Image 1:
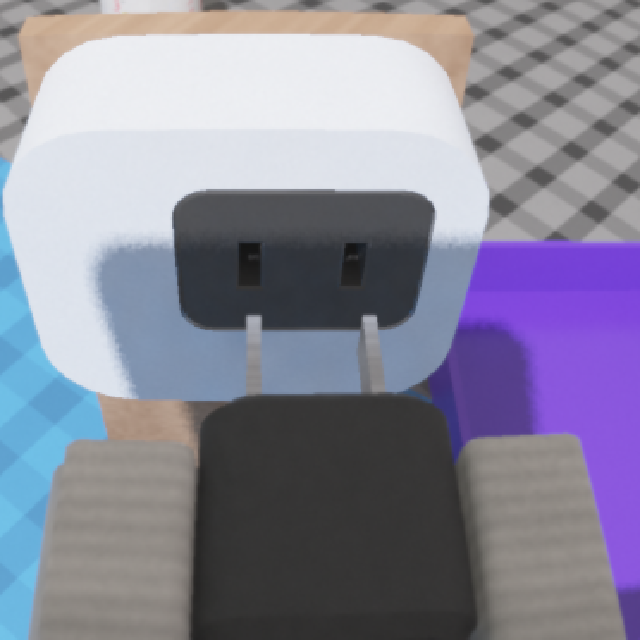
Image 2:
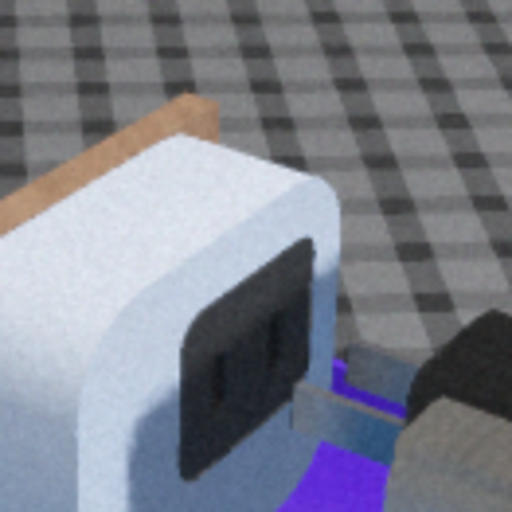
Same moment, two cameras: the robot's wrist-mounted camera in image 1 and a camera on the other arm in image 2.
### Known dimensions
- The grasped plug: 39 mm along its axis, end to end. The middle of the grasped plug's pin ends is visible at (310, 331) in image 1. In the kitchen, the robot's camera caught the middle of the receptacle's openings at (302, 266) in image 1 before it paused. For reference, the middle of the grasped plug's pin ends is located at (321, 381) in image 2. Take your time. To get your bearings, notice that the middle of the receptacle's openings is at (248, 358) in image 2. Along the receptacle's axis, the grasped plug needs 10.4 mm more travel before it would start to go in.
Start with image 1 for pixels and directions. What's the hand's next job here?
It's lined up and straight, so push it straight in.

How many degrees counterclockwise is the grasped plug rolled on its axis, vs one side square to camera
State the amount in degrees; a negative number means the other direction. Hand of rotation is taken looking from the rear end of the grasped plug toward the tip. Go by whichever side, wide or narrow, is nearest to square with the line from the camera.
-5.6
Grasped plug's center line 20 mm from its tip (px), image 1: (318, 489)
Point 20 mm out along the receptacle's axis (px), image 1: (309, 403)
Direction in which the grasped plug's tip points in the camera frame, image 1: [0.02, -0.69, 0.72]
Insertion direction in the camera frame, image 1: [0.02, -0.69, 0.72]
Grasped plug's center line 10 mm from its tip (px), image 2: (391, 407)
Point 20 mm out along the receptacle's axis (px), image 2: (386, 410)
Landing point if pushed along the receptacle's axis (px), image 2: (250, 354)
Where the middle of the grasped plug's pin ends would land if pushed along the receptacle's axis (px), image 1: (305, 264)

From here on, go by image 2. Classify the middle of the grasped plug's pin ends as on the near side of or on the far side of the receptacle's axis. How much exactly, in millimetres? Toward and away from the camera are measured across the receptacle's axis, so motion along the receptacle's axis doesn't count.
0 mm
